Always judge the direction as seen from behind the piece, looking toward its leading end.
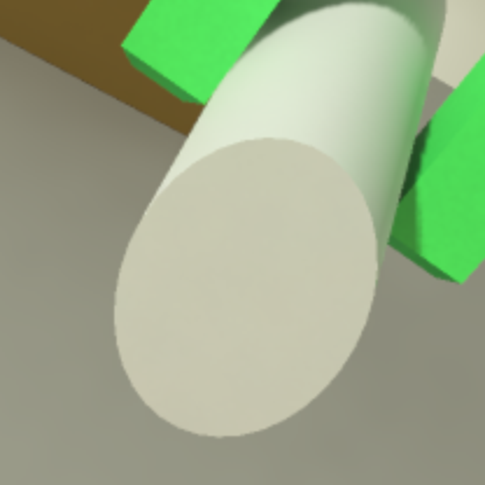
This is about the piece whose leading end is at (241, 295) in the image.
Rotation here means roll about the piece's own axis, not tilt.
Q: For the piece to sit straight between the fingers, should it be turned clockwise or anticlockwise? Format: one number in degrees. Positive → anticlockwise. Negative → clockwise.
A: +12
